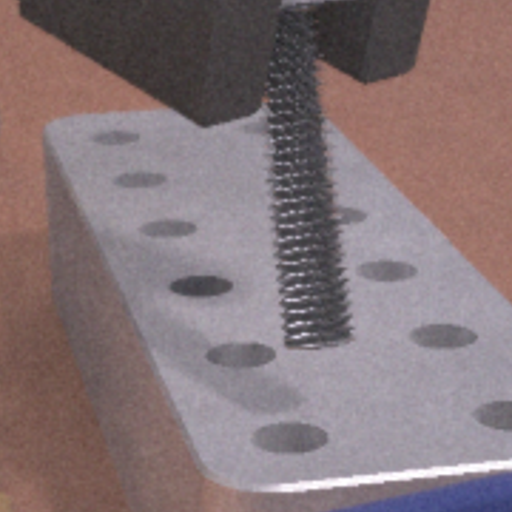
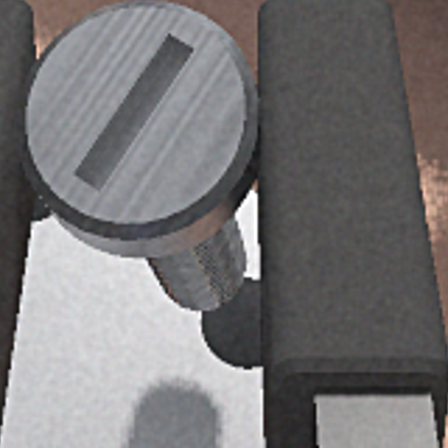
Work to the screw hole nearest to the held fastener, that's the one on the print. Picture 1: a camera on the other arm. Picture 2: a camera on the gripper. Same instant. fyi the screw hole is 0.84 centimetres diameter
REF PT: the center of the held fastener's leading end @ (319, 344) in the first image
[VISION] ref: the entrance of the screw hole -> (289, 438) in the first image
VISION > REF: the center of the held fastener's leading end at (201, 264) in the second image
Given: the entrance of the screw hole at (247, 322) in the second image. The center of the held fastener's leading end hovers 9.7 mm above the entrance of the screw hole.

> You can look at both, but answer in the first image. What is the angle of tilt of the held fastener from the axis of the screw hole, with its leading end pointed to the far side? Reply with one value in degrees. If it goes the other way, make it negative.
-13
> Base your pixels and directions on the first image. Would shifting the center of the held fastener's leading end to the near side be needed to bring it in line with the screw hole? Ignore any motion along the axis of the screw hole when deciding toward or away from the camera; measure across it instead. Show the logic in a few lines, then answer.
The first image: leading end at (319, 344), screw hole at (289, 438)
The second image: leading end at (201, 264), screw hole at (247, 322)
Let g be the gap along the axis, d the offset away from the first image's camera, and s the offset to the right in the first image
s ≈ 3.2 mm
In the first image it looks 9.9 mm out along the axis: 0.91 g + 0.41 d = 9.9
In the second image it looks 4.4 mm out along the axis: 0.41 g - 0.65 d + 0.64 s = 4.4
Solving: g = 9.7 mm, d = 2.5 mm
So: yes
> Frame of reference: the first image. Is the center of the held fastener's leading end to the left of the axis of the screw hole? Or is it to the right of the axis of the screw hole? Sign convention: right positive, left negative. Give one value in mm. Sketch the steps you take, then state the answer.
Leading end at (319, 344), screw hole at (289, 438)
Gap along the axis ≈ 9.7 mm
Pushed straight in, it lands at (319, 428)
Its miss has a component of 30.1 px right
Scale that way ≈ 9.33 px/mm
Offset = 30.1 / 9.33 = 3.2 mm
So: +3.2
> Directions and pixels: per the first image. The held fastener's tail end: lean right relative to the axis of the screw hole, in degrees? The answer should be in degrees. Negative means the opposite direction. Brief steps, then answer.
Leading end at (319, 344)
30 mm back along its center line: (288, 57)
If it were straight, that would be at (319, 63)
The difference has a component of 31.2 px left
At about 9.88 px/mm, that's 31.2 / 9.88 = 3.2 mm
Its tail end leans asin(3.2 / 30) = 6° that way, so its leading end points right
So: -6
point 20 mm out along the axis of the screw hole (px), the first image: (288, 259)
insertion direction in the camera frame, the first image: [0.00, 0.92, 0.40]
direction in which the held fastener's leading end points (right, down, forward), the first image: [0.11, 0.98, 0.19]
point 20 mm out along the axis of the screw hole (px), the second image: (250, 212)
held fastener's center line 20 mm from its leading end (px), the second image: (174, 200)
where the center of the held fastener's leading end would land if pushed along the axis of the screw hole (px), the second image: (202, 314)
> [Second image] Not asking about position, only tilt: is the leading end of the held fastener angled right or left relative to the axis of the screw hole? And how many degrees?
5 degrees right
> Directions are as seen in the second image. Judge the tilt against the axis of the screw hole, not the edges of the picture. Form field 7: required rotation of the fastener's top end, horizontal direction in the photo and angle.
Right, 5°
